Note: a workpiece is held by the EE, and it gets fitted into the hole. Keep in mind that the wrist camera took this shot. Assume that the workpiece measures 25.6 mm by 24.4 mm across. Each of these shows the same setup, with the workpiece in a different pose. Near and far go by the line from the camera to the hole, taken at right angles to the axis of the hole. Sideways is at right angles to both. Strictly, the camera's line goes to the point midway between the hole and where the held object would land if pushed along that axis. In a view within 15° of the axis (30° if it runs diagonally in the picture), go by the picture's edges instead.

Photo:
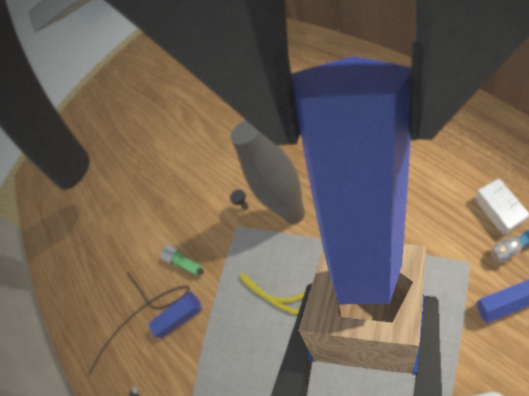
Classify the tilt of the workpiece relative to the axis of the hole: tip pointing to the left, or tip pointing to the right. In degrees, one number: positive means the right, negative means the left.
0

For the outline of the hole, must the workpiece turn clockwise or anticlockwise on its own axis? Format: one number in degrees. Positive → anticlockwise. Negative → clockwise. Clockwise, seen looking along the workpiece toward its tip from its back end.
-9

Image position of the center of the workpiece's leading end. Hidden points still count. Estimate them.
(364, 275)

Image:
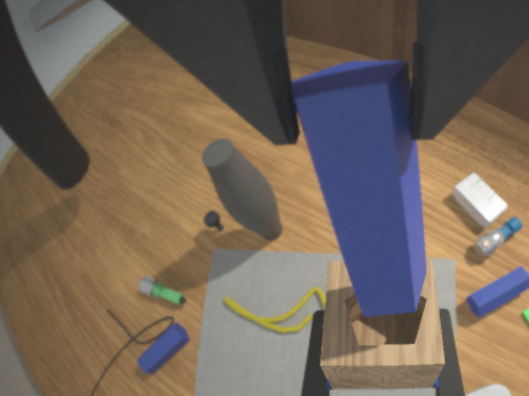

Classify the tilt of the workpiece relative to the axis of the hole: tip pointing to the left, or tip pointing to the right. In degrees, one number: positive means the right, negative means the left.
8

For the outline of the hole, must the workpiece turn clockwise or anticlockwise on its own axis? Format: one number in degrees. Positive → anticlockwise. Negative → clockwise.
0

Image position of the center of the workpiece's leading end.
(388, 286)

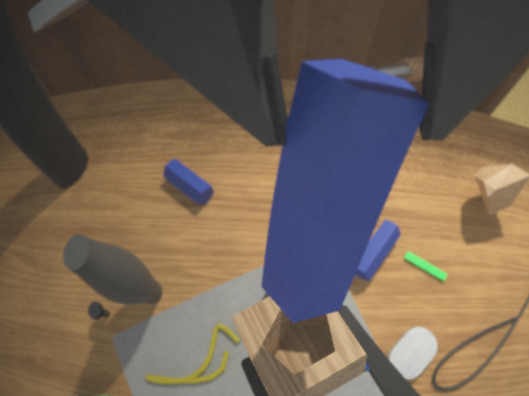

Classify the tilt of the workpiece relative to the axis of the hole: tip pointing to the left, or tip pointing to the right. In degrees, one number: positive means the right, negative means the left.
-21

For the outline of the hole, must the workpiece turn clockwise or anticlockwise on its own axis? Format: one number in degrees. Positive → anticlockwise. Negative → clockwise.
5

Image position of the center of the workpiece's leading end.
(303, 289)

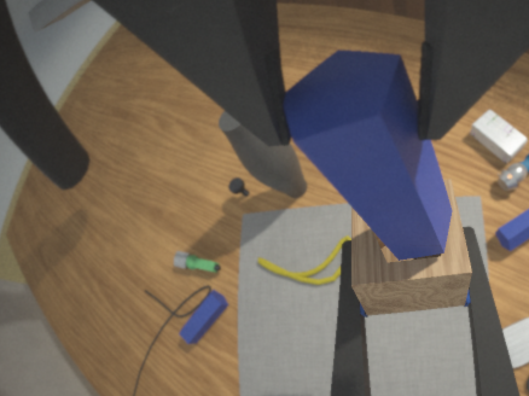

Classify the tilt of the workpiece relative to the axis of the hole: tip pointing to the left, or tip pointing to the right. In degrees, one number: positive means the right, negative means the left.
11

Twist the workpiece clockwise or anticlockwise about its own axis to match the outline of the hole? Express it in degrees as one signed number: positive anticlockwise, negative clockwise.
2

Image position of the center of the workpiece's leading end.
(418, 227)

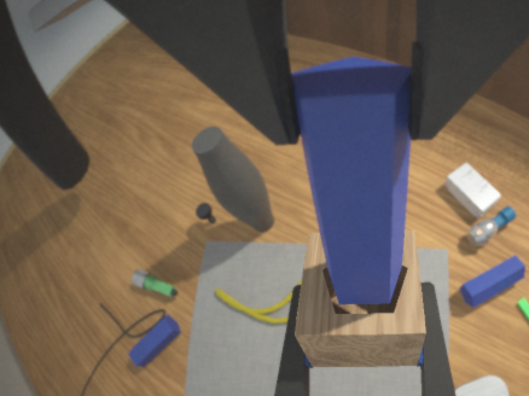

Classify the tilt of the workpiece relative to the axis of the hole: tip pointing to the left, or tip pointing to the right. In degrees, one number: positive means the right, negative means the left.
0

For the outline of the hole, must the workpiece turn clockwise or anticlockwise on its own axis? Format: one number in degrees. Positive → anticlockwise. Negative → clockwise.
0

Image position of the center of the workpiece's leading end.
(364, 275)

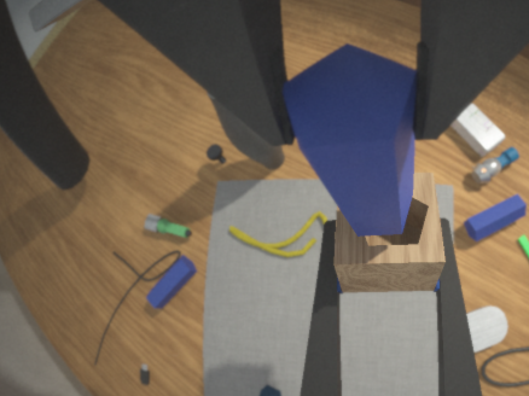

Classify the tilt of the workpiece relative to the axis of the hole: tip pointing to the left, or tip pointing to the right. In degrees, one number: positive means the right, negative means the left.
4

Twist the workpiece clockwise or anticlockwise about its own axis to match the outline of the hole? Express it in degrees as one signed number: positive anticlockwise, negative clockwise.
0

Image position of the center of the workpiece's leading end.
(378, 206)

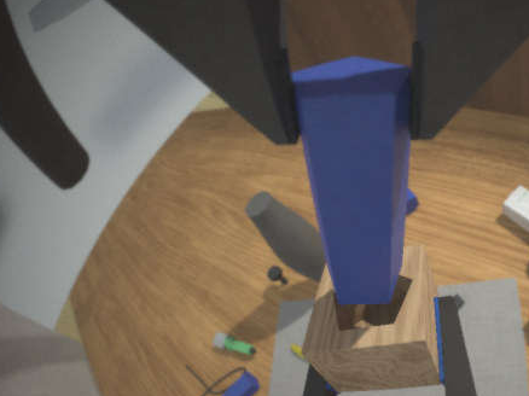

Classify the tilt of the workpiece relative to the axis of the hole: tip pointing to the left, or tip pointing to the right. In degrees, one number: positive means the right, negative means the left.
-12

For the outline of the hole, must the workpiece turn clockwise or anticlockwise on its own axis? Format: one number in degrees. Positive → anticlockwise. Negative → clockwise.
-4

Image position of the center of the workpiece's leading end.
(364, 275)

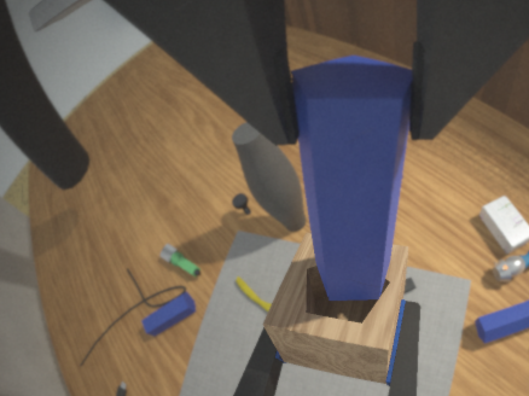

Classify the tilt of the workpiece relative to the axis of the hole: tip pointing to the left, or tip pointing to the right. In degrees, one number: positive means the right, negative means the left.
-2

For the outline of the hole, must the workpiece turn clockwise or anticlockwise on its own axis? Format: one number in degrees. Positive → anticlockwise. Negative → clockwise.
-16

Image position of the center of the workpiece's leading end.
(353, 271)
